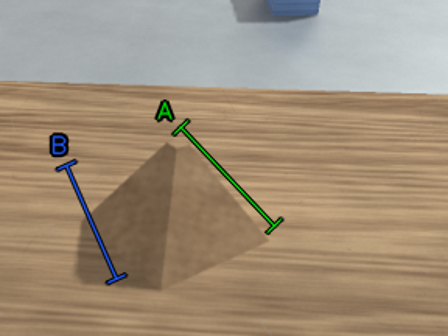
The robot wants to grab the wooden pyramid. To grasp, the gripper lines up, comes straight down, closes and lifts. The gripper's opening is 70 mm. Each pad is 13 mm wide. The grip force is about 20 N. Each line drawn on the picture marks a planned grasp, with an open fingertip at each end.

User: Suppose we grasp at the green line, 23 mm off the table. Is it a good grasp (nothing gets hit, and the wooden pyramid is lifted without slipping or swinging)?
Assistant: No.
